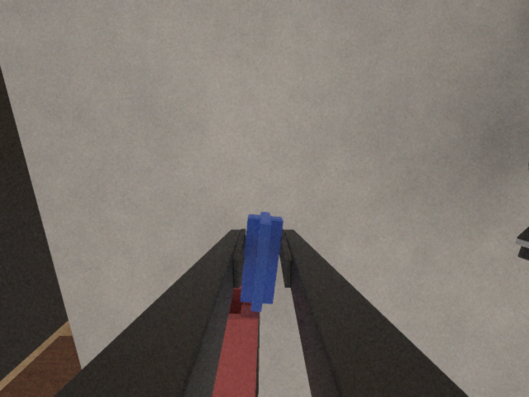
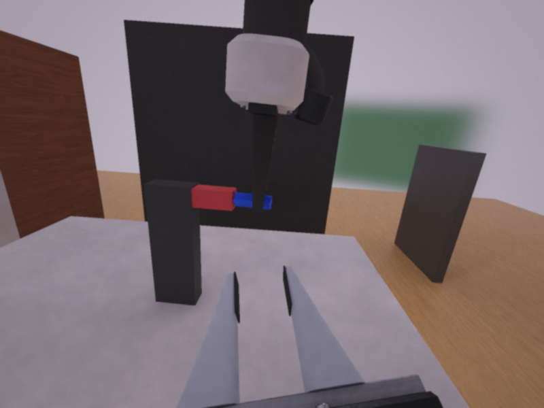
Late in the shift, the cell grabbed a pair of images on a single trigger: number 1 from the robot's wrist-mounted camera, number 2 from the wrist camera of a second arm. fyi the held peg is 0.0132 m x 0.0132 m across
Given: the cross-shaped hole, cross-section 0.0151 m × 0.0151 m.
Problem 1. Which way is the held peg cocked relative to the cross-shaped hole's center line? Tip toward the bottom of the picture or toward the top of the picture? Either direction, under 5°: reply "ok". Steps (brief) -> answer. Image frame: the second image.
Tip at x=235, y=198
30 mm back along its center line: x=264, y=202
If it were straight, that would be at x=264, y=201
The difference has a component of 0.7 px toward the bottom of the picture
At about 1.0 px/mm, that's 0.7 / 1.0 = 0.7 mm
Its back end leans asin(0.7 / 30) = 1° that way, so its tip points toward the top of the picture
So: ok

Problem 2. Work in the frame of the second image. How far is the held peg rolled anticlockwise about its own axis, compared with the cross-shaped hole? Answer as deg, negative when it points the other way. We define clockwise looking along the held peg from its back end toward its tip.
0

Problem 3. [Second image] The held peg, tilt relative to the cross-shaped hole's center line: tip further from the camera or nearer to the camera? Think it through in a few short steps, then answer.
If it were straight, the held peg would be seen about 79° from end-on
It's seen about 76° from end-on
Its back end leans 79 - 76 = 3° nearer to the camera, so its tip points further from the camera
So: further

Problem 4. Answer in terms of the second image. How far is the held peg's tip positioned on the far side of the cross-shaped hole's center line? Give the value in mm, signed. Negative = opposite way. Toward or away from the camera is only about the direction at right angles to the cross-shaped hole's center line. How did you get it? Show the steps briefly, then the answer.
The second image: tip at x=235, y=198, cross-shaped hole at x=234, y=199
The first image: tip at x=256, y=300, cross-shaped hole at x=235, y=299
Let g be the gap along the axis, d the offset away from the second image's camera, and s the offset downward in the second image
s ≈ -0.2 mm
In the second image it looks 0.6 mm out along the axis: 0.98 g + 0.19 d = 0.6
In the first image it looks 8.6 mm across the axis (right is positive): -0.91 d + 0.42 s = 8.6
Solving: g = 2.5 mm, d = -9.5 mm
So: -9.5

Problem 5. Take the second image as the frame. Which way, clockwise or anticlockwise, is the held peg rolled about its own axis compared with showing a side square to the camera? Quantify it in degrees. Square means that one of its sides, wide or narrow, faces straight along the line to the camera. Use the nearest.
Unclear from this view: somewhere between 9° clockwise and 27° anticlockwise. I'd look again from closer, or from another side.

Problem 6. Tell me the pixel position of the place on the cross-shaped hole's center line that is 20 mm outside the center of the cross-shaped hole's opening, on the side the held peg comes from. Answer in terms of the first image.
x=235, y=258

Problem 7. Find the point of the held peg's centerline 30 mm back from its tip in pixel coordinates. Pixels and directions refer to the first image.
x=263, y=233

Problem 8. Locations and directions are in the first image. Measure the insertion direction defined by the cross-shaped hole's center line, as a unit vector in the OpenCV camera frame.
[-0.04, 0.97, 0.24]

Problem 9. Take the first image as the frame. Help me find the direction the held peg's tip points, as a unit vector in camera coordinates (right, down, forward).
[-0.10, 0.97, 0.23]

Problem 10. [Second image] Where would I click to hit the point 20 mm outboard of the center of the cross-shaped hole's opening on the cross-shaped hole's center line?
x=253, y=200

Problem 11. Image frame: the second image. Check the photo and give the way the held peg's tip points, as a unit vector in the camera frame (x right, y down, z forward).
[-0.99, -0.11, 0.10]

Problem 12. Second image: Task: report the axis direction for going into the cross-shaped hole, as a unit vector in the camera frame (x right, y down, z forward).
[-1.00, -0.09, 0.04]

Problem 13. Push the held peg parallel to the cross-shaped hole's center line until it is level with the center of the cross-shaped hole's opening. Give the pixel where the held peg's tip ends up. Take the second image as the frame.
x=232, y=198

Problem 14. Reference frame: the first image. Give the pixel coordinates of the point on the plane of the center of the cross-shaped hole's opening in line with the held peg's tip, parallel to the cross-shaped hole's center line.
x=256, y=305

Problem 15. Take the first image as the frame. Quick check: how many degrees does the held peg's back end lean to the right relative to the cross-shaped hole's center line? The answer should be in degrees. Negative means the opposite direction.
4

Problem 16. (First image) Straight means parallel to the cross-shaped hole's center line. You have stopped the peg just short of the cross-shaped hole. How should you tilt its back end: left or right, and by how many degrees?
Left, 4°

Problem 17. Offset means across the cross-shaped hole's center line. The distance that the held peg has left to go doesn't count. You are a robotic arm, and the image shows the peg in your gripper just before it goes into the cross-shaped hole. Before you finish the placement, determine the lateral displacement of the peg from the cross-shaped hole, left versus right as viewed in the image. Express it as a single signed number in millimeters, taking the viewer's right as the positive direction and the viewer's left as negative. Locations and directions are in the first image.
+8.9 mm
